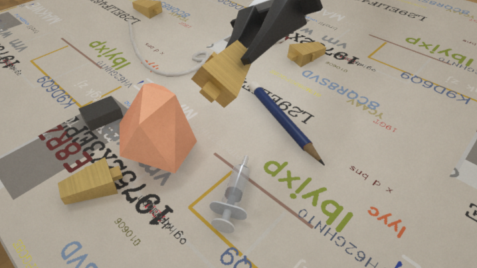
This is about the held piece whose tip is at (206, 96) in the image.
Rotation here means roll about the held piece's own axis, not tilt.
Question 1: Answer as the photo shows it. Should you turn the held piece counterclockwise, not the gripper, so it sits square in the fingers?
No
